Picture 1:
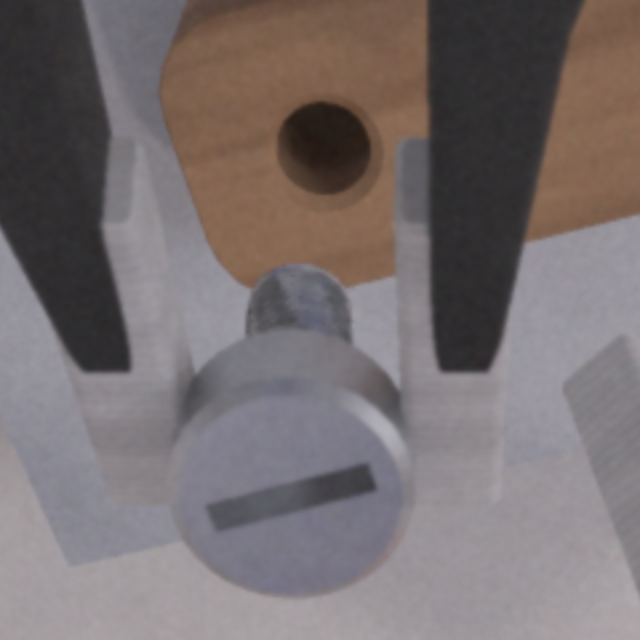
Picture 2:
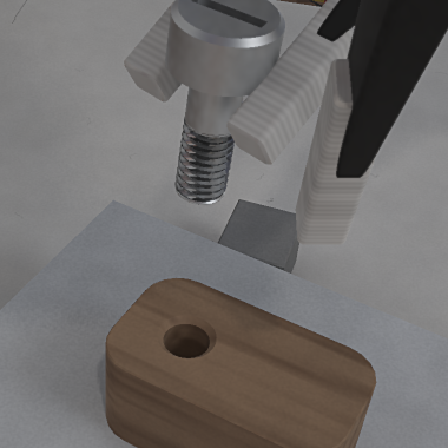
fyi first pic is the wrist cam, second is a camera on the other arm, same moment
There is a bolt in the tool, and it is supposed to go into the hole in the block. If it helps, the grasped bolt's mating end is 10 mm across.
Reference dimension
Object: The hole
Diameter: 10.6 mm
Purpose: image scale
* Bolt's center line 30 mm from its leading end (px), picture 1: [293, 458]
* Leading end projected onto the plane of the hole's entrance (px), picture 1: [322, 153]
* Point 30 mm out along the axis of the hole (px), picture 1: [307, 263]
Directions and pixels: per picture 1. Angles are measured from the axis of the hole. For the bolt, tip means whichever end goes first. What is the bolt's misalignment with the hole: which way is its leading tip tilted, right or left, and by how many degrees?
Left, 2 degrees
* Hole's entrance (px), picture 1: [322, 153]
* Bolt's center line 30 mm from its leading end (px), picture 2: [223, 48]
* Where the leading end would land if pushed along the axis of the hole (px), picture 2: [186, 336]
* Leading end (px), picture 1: [300, 312]
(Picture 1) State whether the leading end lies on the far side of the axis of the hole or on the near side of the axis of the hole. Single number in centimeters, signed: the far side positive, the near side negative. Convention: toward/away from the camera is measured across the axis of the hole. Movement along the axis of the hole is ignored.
0.0
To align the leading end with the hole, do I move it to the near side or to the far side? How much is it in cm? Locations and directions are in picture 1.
0.0 cm
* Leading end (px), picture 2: [199, 190]
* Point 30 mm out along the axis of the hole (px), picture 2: [195, 234]
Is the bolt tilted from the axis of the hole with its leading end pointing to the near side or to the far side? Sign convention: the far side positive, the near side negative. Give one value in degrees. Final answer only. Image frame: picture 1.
3
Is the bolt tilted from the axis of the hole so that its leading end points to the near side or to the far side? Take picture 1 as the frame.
Far side
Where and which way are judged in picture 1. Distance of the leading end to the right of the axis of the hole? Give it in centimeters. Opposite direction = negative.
0.0
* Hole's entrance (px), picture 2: [186, 336]
